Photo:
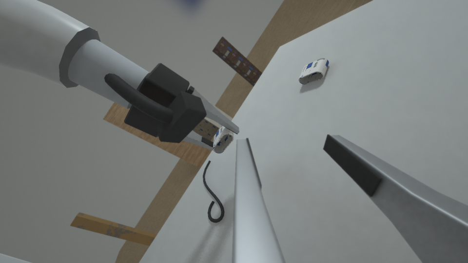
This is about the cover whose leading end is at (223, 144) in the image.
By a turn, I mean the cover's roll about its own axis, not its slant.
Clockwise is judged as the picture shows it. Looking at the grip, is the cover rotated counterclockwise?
Yes
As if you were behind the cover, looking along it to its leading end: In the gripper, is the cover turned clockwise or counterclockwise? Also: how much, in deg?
Clockwise, 6.7 deg
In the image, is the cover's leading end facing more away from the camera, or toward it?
Toward
